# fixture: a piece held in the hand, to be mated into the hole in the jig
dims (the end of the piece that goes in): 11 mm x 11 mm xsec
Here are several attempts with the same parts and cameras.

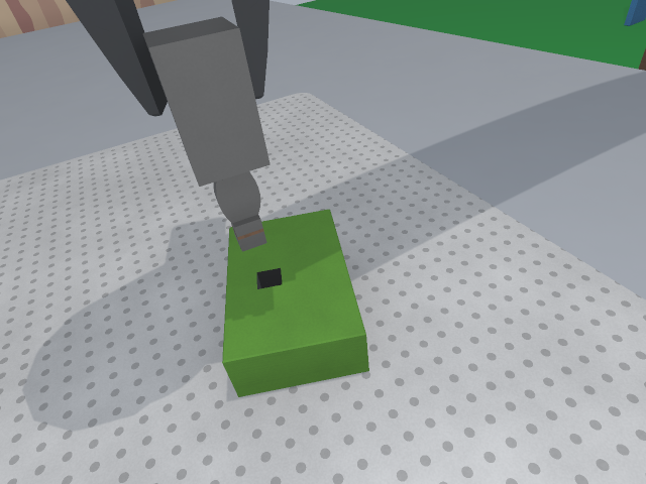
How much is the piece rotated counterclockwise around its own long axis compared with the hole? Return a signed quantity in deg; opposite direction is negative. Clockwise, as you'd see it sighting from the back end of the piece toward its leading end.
15
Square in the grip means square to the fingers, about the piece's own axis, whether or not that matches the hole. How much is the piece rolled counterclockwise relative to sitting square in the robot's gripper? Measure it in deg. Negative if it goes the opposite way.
15
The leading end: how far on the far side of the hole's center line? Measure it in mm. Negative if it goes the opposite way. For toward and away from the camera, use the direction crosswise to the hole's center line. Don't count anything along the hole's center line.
3.8
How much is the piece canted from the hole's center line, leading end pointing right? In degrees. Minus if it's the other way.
0
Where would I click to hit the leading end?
(251, 240)
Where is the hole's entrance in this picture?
(269, 278)
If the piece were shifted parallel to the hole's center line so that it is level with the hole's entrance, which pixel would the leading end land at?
(261, 274)
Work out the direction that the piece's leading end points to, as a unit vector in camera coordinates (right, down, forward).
[0.12, 0.77, 0.63]

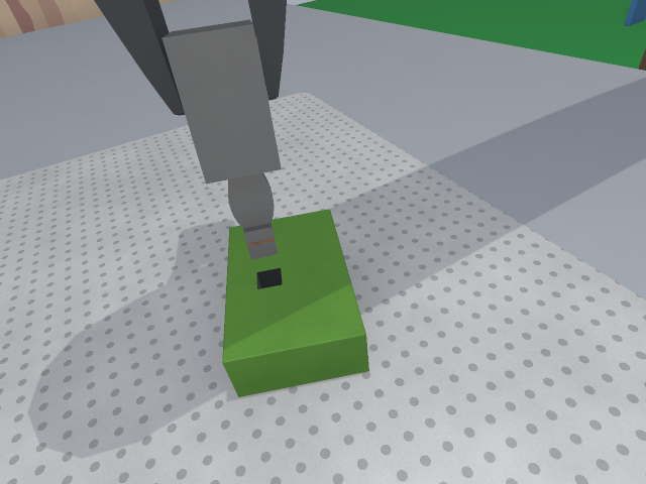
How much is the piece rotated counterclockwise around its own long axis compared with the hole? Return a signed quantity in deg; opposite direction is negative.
4
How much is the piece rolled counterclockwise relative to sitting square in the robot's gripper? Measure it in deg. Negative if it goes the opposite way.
4
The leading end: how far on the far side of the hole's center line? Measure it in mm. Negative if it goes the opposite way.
-5.0
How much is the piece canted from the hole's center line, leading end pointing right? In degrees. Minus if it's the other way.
-2
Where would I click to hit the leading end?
(263, 250)
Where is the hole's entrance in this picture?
(269, 278)
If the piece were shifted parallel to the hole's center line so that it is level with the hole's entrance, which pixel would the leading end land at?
(273, 285)
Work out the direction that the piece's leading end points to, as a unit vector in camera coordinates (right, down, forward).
[0.12, 0.83, 0.54]

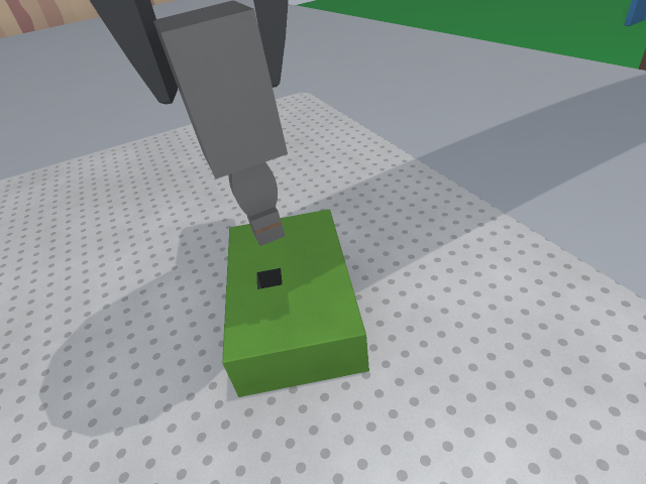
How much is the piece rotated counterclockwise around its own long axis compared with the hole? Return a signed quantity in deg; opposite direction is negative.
15
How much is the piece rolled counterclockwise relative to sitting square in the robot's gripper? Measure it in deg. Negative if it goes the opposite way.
15
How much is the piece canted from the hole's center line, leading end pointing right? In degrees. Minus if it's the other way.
2
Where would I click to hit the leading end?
(268, 234)
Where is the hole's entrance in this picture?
(269, 278)
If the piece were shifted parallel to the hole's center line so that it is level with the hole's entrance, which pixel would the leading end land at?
(279, 276)
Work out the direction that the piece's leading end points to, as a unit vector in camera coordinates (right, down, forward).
[0.15, 0.76, 0.64]
